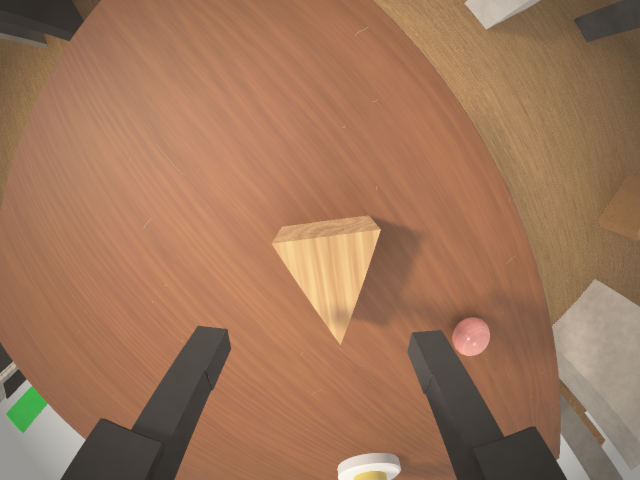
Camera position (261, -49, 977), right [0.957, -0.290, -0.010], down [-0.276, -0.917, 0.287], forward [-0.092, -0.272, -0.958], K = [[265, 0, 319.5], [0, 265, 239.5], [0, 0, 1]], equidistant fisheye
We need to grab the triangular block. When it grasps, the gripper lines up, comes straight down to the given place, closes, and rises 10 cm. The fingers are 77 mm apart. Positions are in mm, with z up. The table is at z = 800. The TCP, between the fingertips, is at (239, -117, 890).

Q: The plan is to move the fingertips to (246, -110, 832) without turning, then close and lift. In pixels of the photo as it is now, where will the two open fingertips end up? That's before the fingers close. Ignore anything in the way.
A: (264, 269) and (391, 271)

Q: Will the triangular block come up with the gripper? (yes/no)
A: yes

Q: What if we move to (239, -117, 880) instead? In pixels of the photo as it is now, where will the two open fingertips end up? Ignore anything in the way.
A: (235, 326) and (403, 329)

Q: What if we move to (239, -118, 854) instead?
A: (249, 301) and (390, 303)

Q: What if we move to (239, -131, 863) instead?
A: (255, 329) and (398, 330)

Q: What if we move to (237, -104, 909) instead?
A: (193, 342) and (412, 350)

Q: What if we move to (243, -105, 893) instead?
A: (222, 318) and (416, 321)

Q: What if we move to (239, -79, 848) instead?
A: (226, 230) and (373, 232)

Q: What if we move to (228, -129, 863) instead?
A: (236, 328) and (378, 332)

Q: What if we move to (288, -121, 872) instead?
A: (339, 300) and (484, 295)
